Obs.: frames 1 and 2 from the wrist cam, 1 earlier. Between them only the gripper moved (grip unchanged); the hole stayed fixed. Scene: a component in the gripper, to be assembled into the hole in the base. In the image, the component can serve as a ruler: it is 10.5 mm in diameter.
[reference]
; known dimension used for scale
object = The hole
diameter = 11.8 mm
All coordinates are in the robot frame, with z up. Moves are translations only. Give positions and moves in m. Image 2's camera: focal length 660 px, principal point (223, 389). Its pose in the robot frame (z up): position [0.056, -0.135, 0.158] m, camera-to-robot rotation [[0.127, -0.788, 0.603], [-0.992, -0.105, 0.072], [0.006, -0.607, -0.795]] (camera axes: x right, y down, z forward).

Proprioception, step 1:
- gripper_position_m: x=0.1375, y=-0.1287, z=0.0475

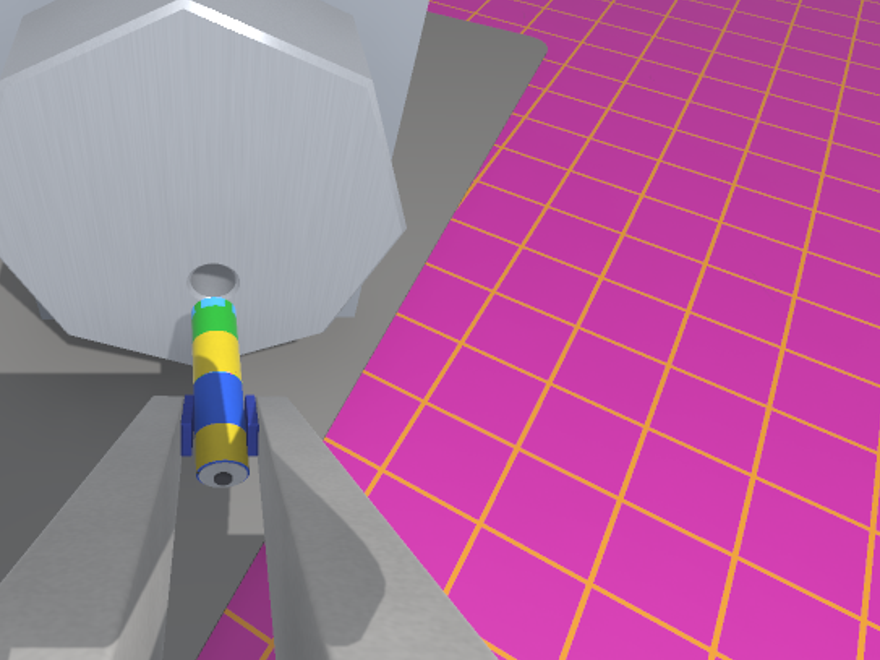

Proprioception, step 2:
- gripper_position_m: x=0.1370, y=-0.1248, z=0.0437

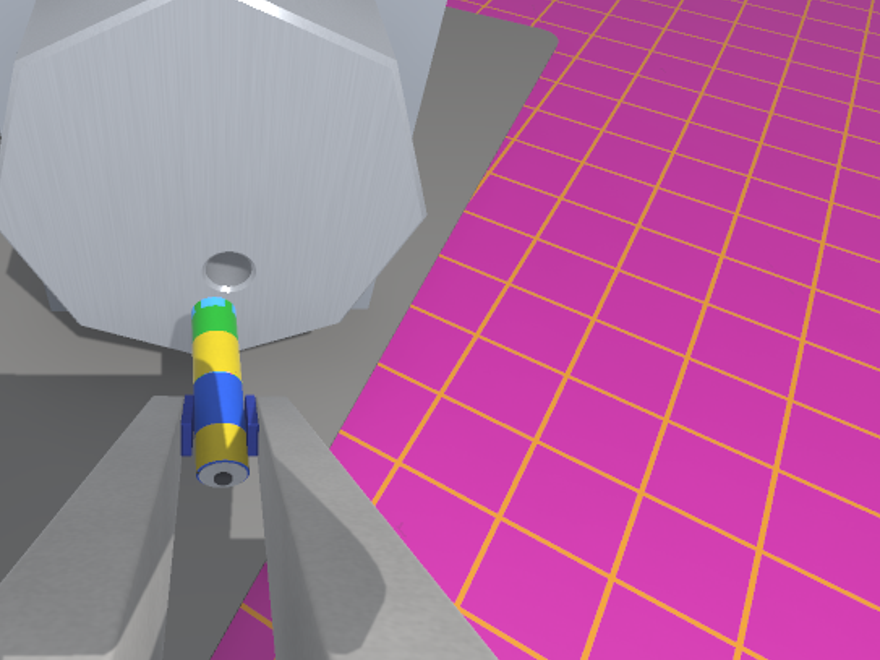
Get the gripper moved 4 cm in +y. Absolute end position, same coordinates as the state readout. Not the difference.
x=0.1370, y=-0.0848, z=0.0437

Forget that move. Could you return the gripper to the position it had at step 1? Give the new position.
x=0.1375, y=-0.1287, z=0.0475
